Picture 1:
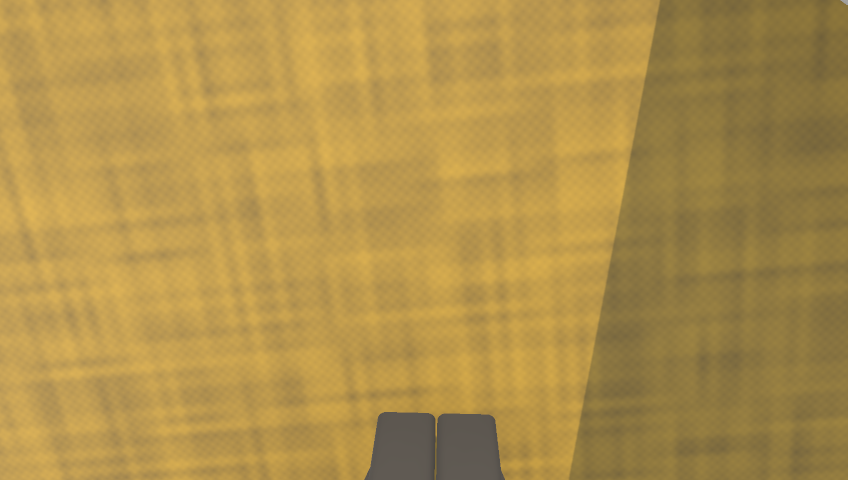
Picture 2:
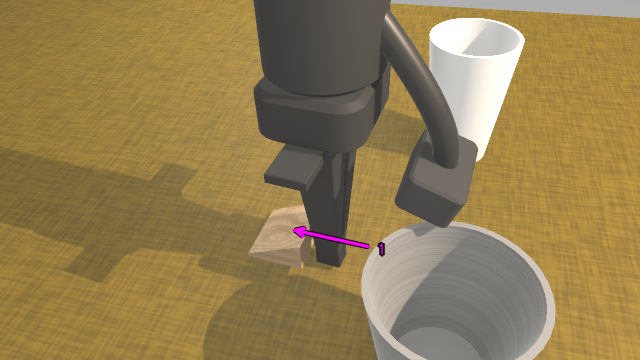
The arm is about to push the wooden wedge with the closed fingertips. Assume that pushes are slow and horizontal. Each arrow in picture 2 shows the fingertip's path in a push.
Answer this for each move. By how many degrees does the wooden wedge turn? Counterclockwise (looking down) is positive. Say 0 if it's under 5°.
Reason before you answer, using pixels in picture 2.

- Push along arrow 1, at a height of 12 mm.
Center of mass: [292, 233]
Path: [367, 246] to [295, 230]
The line of the push goes through the center of mass.
That leaves almost no lever to turn it.
Answer: 0
